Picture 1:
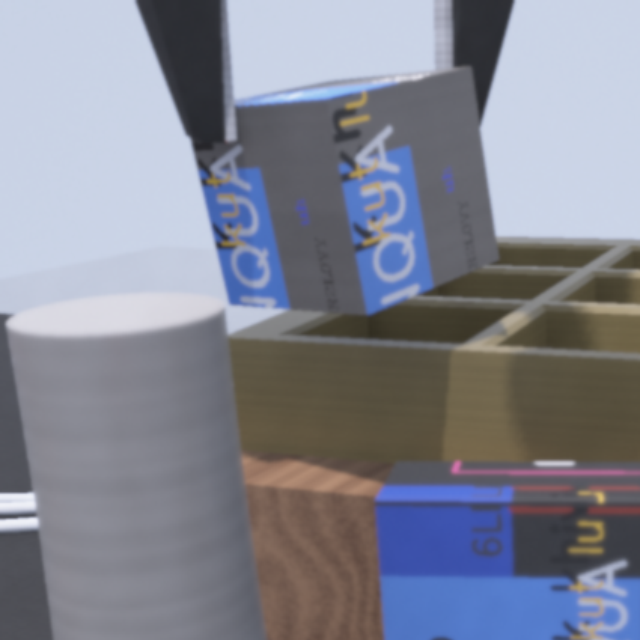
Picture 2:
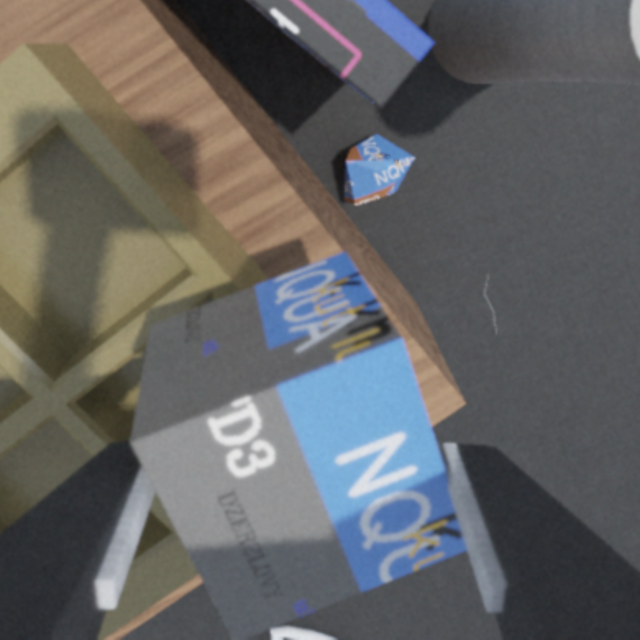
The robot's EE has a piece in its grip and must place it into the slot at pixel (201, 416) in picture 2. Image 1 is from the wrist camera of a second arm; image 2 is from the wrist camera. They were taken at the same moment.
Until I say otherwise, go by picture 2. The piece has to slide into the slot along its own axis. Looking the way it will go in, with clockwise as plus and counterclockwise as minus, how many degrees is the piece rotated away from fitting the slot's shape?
+19.1°
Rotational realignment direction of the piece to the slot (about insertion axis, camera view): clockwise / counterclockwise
counterclockwise
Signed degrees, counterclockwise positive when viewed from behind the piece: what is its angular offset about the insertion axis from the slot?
-19.1
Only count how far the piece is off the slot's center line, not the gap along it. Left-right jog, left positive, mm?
17.1 mm
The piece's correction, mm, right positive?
-17.1 mm
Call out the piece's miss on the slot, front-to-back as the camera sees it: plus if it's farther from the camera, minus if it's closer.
-21.7 mm
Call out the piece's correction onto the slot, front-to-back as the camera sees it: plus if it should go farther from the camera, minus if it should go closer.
+21.7 mm
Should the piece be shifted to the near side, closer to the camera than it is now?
No
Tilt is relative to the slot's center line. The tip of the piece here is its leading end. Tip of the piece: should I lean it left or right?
Right.
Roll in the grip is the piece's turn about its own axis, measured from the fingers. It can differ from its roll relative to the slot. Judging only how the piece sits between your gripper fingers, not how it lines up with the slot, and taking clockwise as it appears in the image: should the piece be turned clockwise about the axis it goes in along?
Yes
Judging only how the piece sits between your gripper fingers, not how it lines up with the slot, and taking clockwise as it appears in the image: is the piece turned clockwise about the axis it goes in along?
No
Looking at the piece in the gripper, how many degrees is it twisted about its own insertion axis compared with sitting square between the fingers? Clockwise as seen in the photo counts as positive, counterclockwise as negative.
-19.6°
